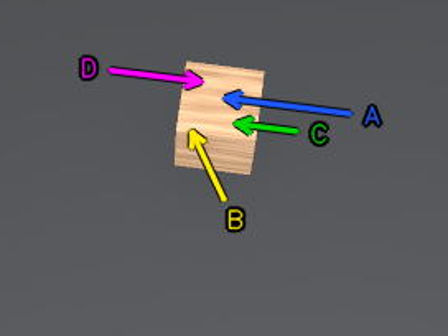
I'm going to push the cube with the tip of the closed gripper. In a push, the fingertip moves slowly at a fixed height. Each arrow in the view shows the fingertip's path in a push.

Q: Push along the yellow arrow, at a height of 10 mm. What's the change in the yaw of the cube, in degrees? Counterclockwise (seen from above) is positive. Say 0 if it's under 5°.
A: -35

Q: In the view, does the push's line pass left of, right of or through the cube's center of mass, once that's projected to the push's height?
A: Left of it

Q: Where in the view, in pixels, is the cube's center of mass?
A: (218, 118)

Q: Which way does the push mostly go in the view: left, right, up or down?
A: up

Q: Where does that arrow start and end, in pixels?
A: From (224, 199) to (192, 132)
